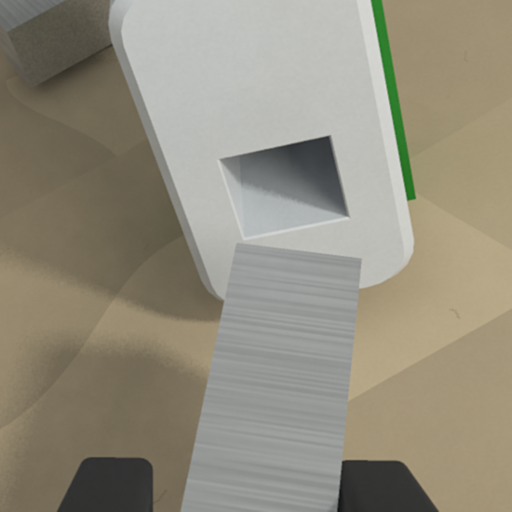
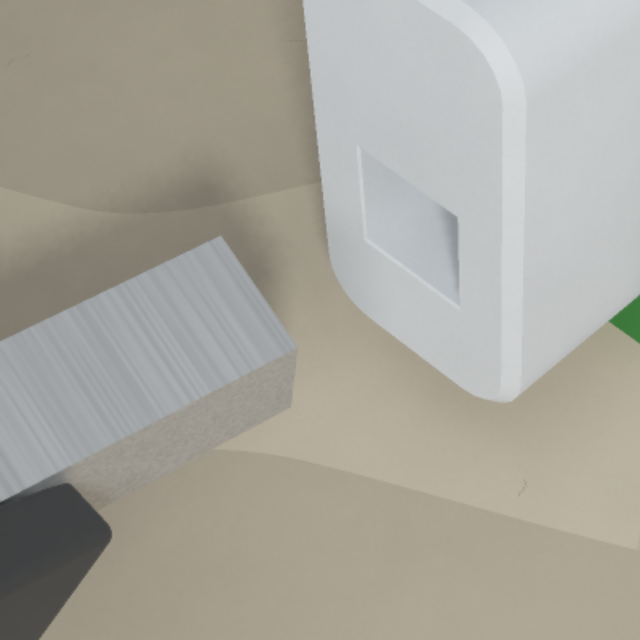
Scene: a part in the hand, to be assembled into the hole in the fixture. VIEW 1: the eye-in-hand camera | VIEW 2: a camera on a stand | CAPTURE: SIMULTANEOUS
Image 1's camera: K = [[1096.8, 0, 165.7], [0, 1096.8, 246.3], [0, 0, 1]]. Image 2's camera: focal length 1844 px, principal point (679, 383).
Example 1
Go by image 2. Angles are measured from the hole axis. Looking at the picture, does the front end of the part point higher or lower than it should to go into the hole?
lower

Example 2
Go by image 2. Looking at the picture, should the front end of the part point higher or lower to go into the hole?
higher

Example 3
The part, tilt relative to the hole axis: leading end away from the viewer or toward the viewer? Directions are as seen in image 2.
toward

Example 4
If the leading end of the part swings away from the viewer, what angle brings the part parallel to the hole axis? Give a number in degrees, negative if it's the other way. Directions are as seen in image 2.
+7

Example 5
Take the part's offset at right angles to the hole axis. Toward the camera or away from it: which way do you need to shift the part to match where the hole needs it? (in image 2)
Away

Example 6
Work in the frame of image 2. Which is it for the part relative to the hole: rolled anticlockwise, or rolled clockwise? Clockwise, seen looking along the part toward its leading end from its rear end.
clockwise
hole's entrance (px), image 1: (285, 190)
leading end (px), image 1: (294, 291)
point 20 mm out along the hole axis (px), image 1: (294, 276)
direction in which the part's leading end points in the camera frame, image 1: [0.19, -0.72, 0.67]
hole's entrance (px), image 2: (409, 229)
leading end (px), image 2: (256, 323)
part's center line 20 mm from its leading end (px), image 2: (110, 397)
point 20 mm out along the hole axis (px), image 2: (296, 311)
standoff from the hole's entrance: 26.4 mm
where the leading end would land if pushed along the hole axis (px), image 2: (409, 212)
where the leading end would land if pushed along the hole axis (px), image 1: (282, 174)

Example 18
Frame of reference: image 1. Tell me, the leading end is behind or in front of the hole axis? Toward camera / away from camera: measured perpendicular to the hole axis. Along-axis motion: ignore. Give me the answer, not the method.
in front

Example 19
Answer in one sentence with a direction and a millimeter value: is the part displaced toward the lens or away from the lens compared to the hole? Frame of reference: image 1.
It is displaced 3.3 mm toward the lens.
